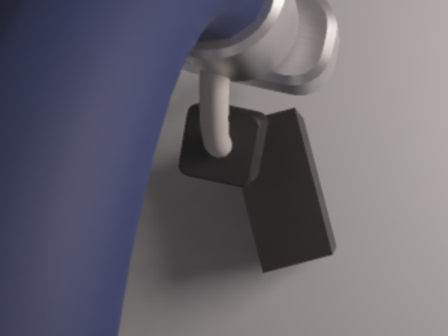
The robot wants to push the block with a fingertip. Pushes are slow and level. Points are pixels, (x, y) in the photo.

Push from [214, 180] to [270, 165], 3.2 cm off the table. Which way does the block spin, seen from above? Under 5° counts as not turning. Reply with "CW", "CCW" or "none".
CW
